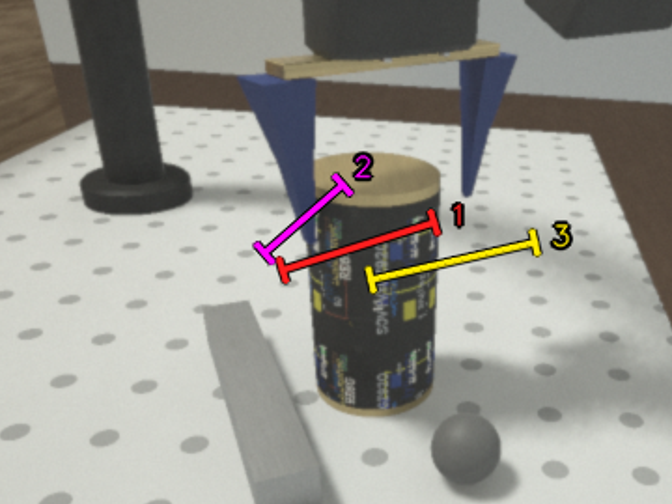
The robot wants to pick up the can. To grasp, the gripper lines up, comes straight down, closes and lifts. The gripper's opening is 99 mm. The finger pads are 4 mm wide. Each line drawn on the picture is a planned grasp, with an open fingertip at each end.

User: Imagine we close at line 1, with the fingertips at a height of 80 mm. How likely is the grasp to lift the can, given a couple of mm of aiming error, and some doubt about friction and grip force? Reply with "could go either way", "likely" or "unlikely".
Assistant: likely
